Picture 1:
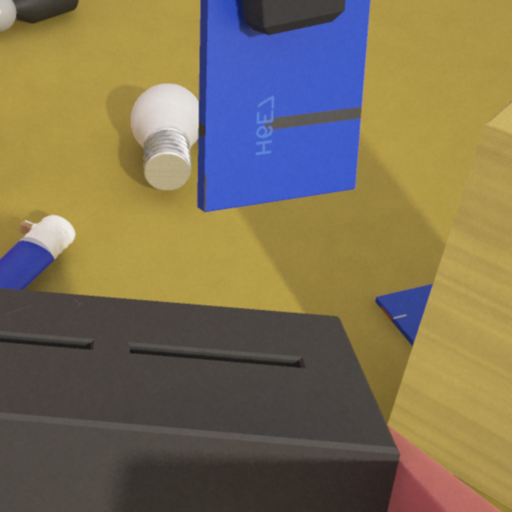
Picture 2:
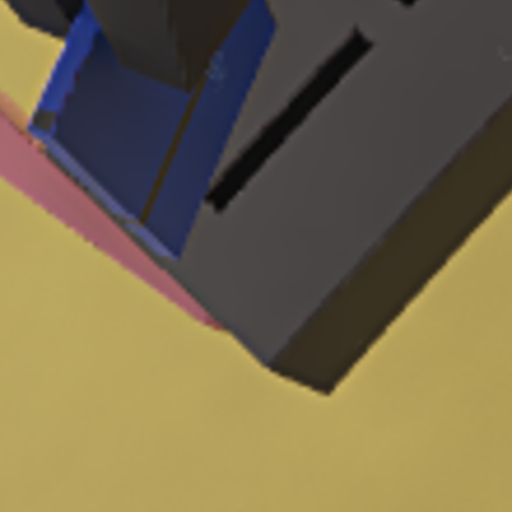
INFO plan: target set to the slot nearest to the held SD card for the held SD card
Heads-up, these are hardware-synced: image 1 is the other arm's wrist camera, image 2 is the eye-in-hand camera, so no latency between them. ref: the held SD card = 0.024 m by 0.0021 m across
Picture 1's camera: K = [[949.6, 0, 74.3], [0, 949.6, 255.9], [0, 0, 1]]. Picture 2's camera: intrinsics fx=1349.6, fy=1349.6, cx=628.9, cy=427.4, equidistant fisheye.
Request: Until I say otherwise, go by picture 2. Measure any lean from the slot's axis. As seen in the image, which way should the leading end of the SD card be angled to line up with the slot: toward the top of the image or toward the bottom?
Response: top
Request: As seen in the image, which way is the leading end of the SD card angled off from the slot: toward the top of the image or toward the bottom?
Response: bottom
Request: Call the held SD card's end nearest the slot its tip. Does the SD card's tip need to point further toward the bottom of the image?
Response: No
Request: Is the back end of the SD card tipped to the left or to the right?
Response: right
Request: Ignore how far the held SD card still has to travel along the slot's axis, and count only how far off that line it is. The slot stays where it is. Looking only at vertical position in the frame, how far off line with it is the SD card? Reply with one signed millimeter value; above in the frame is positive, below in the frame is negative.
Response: -8.7 mm
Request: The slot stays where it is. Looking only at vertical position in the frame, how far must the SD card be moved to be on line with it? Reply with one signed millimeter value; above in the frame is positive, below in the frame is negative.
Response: +8.7 mm
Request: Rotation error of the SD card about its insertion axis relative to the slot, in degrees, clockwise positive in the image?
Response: -23.3
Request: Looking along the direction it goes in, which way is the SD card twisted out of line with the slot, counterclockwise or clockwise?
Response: It's twisted 23.3° counterclockwise out of line.
